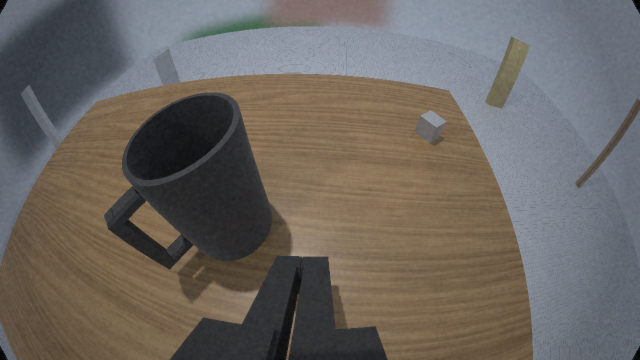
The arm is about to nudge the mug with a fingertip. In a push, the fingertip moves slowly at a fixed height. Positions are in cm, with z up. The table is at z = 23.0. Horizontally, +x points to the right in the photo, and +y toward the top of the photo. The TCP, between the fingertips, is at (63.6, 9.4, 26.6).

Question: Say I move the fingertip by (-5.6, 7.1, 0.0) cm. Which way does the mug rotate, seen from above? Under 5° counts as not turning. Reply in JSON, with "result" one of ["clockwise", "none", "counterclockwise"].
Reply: {"result": "counterclockwise"}

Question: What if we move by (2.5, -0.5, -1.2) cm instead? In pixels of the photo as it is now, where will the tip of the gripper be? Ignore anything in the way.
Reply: (344, 281)

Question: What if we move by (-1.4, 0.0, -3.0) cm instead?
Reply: (286, 279)

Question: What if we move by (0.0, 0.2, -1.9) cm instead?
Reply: (305, 274)

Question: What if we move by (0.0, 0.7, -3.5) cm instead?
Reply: (306, 271)
